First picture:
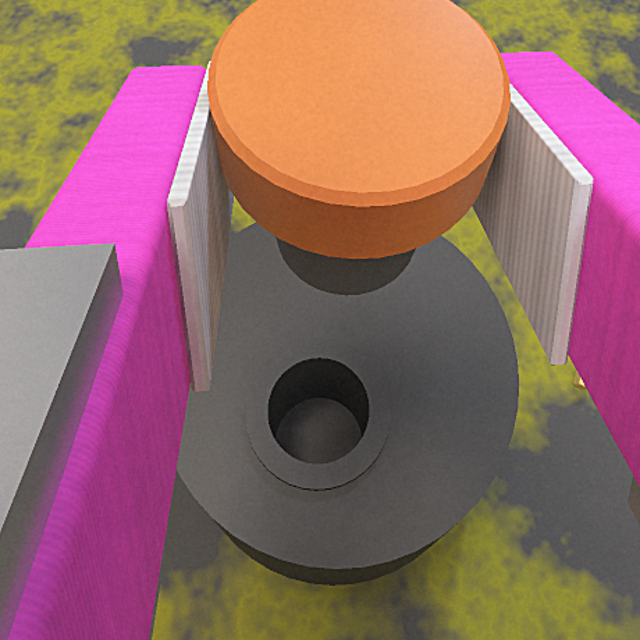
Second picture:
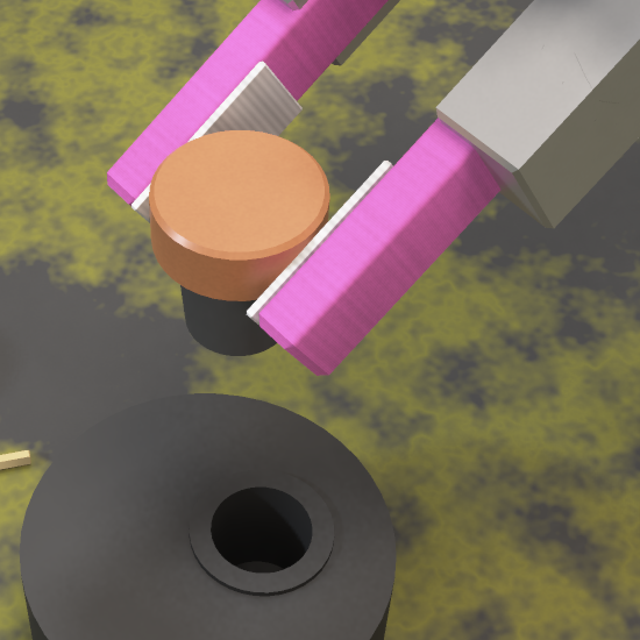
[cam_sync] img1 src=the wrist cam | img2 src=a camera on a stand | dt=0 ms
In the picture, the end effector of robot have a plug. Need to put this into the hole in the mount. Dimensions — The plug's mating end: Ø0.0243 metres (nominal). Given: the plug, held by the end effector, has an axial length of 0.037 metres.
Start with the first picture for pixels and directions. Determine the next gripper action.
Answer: Shift the plug 4 mm left and 6 mm to the near side. Then slide it straight in.
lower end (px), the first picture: [347, 228]
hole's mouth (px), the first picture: [318, 408]
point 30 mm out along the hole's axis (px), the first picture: [318, 369]
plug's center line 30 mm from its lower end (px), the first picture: [357, 107]
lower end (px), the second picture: [237, 315]
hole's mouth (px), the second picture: [261, 529]
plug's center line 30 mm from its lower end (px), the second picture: [238, 214]
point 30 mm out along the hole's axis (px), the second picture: [264, 459]
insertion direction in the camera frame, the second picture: [0.06, 0.62, 0.78]
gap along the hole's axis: 82 mm
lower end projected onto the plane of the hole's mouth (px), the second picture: [232, 527]
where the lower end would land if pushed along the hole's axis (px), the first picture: [336, 385]
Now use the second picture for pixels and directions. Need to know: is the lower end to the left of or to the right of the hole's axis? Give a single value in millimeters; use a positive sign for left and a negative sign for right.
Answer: +7
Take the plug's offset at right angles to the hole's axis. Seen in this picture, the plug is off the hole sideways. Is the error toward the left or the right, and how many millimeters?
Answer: Toward the left, 7 mm
